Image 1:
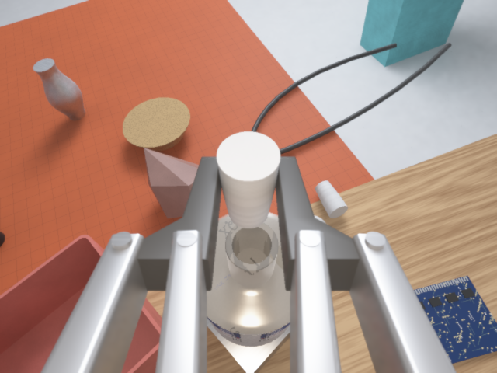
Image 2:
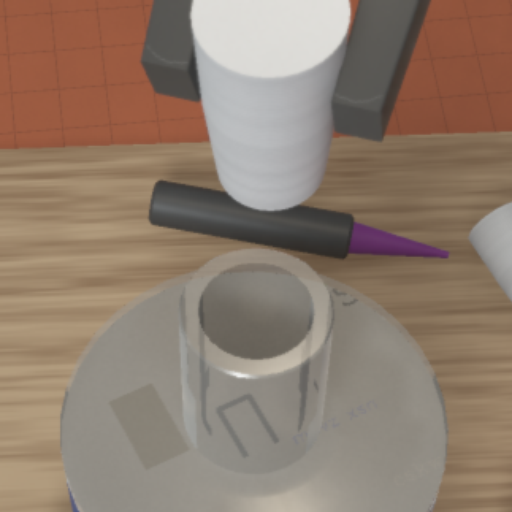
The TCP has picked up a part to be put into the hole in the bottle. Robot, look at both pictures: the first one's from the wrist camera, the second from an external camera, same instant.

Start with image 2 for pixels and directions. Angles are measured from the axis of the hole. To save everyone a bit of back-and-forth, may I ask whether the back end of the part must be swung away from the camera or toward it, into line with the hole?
Away
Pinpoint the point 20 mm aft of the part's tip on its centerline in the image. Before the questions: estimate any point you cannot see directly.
(270, 77)
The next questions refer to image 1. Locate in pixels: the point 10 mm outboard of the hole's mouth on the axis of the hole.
(251, 237)
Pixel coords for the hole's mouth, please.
(251, 244)
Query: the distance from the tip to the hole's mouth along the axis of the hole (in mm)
38.0
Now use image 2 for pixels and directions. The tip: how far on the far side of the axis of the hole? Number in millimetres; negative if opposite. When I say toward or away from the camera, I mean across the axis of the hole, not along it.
-0.4
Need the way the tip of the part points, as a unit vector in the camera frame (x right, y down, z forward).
[0.08, 0.42, 0.90]
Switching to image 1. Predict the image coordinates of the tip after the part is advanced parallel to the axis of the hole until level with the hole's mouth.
(248, 244)
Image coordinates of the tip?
(248, 210)
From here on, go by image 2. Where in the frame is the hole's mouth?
(256, 310)
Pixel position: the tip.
(271, 164)
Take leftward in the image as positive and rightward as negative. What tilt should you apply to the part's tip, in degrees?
2°
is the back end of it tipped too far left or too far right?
left
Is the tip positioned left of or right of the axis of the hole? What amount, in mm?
1.4 mm right
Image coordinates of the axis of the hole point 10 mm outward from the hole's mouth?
(257, 275)
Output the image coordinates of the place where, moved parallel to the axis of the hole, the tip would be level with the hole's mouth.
(264, 312)
